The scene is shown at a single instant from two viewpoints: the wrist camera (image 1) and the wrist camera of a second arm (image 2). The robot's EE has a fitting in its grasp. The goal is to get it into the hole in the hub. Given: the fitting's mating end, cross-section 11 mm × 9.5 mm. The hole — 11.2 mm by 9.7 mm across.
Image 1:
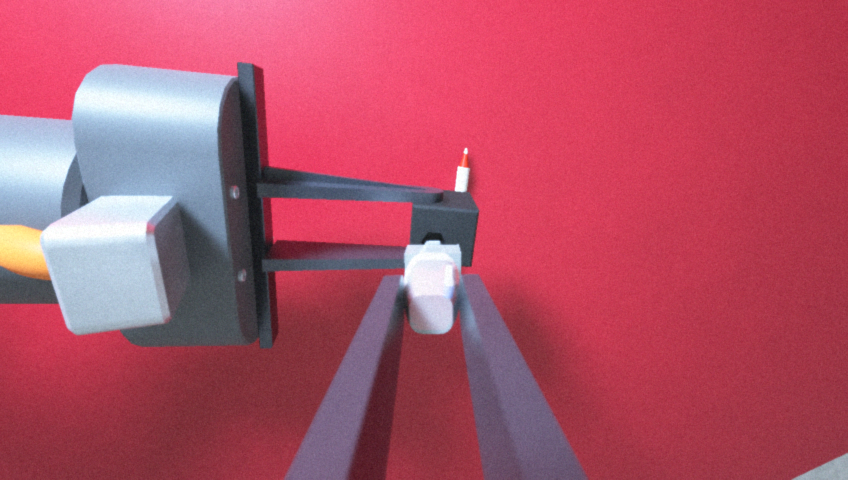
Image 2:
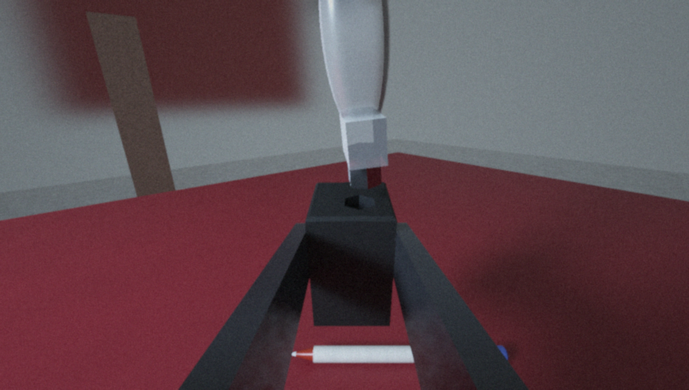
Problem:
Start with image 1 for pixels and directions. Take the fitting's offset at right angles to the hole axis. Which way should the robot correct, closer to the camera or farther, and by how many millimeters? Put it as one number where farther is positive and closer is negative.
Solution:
-2 mm

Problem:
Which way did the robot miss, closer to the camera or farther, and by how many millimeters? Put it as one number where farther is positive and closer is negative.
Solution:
+2 mm

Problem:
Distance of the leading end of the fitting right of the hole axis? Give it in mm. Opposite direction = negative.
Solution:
0

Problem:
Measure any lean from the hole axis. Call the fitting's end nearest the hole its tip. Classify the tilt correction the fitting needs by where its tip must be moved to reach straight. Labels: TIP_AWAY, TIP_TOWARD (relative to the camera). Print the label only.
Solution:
TIP_TOWARD

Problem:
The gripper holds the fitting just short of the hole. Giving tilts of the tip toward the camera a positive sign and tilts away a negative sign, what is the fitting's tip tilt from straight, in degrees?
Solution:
-5°

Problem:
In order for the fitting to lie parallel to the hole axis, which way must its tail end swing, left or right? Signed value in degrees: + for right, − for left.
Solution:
1

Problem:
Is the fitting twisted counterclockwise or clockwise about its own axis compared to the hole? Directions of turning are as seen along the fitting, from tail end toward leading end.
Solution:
counterclockwise
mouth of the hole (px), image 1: (433, 242)
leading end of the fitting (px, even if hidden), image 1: (433, 251)
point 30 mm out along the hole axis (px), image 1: (433, 269)
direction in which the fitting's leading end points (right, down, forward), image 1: [0.04, -0.24, 0.97]
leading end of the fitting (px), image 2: (365, 183)
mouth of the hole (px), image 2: (359, 202)
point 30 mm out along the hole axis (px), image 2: (360, 106)
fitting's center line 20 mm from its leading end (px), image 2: (360, 118)
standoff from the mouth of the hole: 7 mm
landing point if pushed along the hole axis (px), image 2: (364, 201)
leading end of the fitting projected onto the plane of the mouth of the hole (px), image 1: (433, 246)

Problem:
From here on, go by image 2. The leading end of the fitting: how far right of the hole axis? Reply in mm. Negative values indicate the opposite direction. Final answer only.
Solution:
2

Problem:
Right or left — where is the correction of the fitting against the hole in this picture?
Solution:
Left
